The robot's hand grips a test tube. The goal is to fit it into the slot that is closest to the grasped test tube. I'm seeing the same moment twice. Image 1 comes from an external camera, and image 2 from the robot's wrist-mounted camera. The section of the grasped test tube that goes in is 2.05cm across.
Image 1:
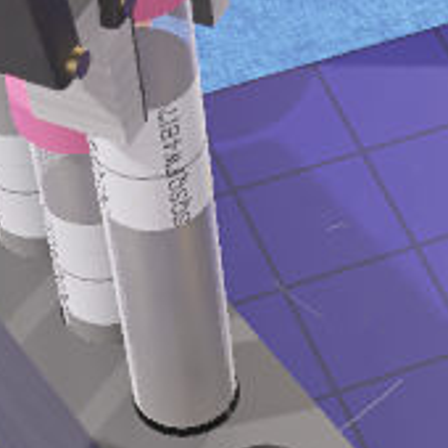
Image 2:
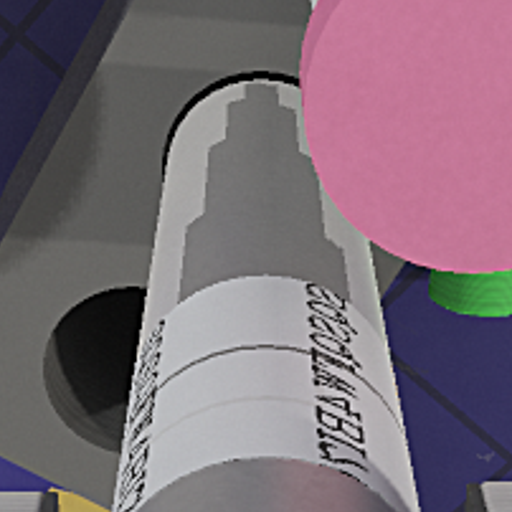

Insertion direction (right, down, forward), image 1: [-0.04, 0.60, 0.80]
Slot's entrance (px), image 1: [186, 394]
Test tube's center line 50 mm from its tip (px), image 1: [160, 223]
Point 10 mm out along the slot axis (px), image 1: [181, 363]
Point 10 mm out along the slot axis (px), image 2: [260, 195]
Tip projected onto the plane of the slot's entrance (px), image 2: [260, 165]
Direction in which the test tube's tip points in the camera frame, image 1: [-0.04, 0.60, 0.80]
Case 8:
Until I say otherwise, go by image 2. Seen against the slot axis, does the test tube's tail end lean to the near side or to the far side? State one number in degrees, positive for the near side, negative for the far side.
0
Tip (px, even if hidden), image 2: [260, 168]
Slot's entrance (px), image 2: [259, 167]
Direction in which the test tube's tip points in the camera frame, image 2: [0.03, -0.41, 0.91]
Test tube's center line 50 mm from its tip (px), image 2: [262, 350]
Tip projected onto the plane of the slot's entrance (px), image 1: [185, 393]
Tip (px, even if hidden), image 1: [185, 390]
